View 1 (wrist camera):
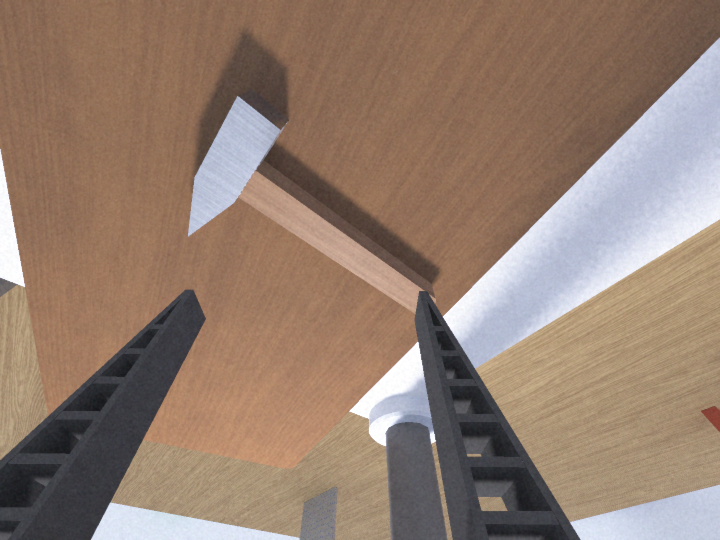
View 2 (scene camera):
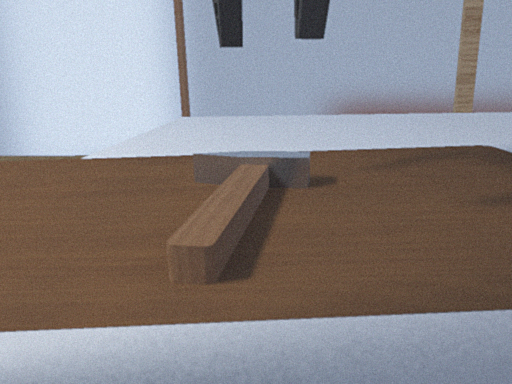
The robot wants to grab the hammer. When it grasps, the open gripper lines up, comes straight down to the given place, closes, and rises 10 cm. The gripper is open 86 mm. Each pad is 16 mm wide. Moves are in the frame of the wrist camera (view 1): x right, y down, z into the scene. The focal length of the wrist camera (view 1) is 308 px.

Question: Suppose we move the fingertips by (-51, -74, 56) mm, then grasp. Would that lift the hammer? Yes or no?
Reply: Yes

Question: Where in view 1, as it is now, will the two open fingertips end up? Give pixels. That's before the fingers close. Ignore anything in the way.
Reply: (162, 165) and (311, 166)

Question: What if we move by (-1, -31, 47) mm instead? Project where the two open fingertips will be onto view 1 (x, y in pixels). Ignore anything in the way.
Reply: (242, 239) and (398, 240)

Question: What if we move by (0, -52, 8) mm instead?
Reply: (209, 179) and (413, 180)

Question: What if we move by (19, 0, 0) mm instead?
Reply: (248, 304) and (465, 306)

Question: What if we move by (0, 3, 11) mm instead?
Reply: (213, 308) and (411, 309)
